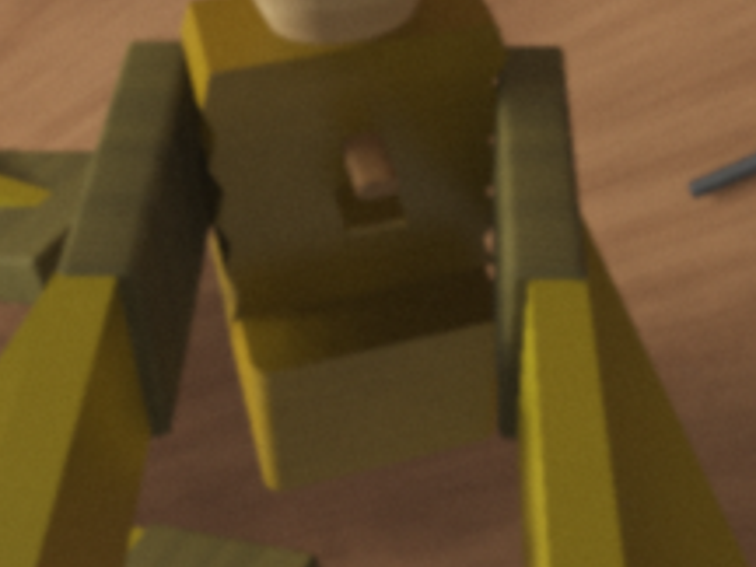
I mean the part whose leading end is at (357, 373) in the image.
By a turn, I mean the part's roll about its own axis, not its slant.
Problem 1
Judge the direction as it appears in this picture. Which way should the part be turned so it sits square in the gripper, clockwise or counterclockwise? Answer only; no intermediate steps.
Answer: Clockwise

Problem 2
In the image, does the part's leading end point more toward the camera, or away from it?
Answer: Away

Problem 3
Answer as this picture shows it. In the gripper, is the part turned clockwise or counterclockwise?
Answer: Counterclockwise
